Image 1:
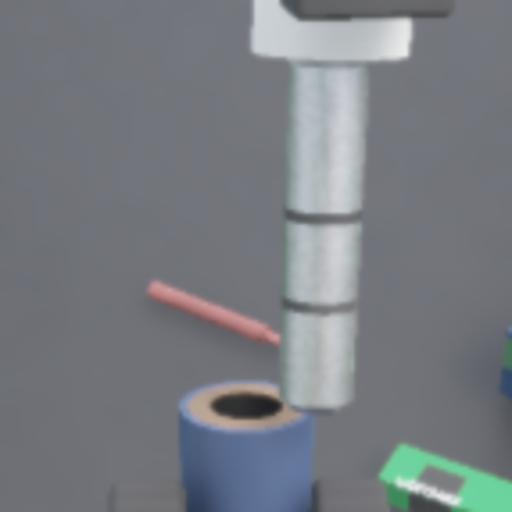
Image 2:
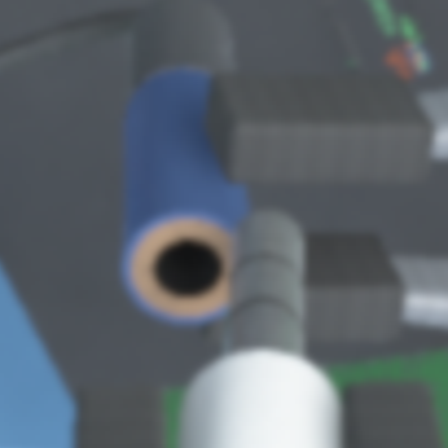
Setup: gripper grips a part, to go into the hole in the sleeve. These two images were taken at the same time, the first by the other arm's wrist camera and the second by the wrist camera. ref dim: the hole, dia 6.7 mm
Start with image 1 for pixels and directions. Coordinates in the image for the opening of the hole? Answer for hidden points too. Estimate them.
(246, 406)
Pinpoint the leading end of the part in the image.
(314, 406)
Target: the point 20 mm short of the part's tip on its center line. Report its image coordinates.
(324, 176)
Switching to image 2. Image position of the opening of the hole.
(188, 268)
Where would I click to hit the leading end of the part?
(266, 236)
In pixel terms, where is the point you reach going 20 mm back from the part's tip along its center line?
(263, 352)
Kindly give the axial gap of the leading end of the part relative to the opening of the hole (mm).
2.6
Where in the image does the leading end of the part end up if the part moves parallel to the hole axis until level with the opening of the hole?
(265, 222)
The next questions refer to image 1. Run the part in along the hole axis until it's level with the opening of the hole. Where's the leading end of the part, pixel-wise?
(313, 434)
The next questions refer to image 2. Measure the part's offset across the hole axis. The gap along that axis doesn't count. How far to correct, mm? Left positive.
7.4 mm
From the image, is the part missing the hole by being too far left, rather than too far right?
No
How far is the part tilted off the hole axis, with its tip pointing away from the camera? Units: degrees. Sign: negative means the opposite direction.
2.1
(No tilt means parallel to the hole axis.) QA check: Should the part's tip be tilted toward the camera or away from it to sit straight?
The tip should be tilted 2.1° toward the camera.
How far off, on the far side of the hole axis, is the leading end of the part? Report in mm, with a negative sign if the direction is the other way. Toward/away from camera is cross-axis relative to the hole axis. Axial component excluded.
-4.4
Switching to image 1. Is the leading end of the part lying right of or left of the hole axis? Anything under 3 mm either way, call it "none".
Right
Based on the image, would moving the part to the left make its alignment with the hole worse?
No
